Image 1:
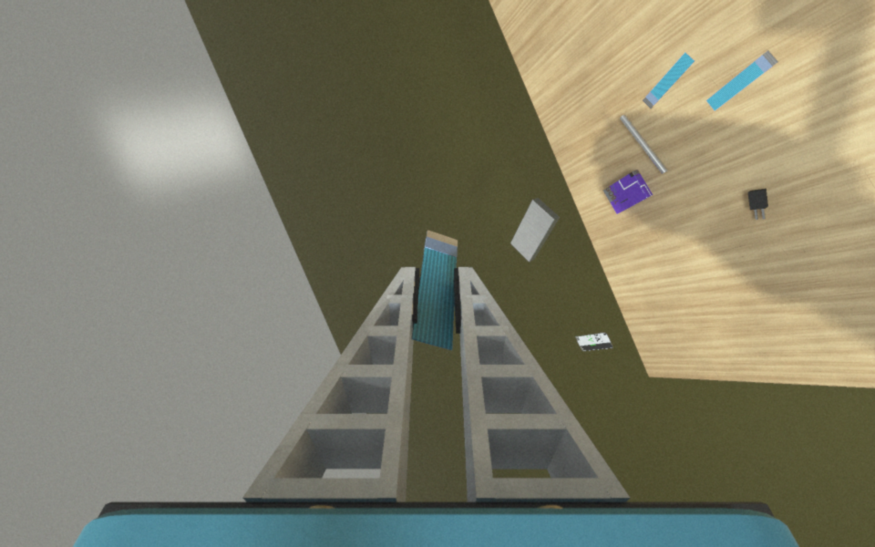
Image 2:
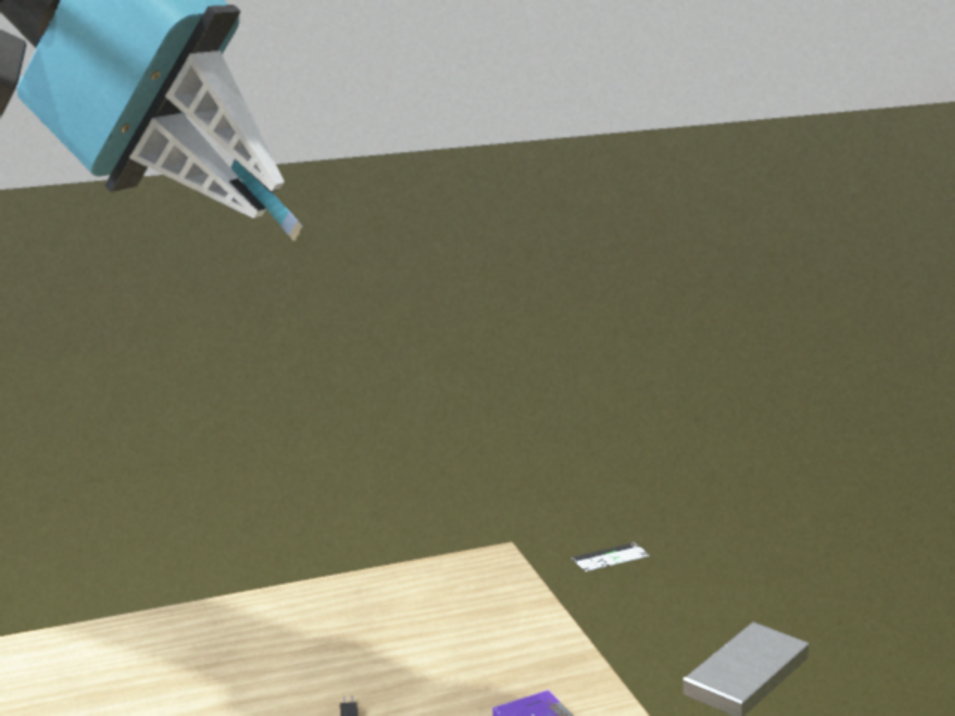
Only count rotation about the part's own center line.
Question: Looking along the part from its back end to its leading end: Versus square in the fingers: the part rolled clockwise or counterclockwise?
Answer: Clockwise
